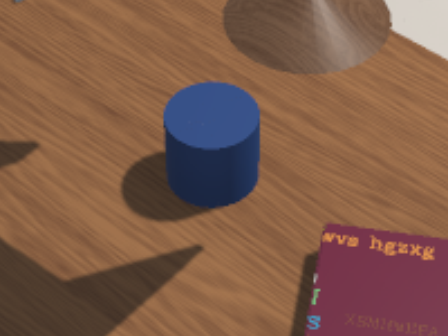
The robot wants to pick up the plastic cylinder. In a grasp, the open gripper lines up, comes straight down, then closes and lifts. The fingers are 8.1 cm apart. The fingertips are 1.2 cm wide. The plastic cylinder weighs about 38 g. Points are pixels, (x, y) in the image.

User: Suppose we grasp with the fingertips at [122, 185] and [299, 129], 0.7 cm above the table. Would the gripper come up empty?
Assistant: No
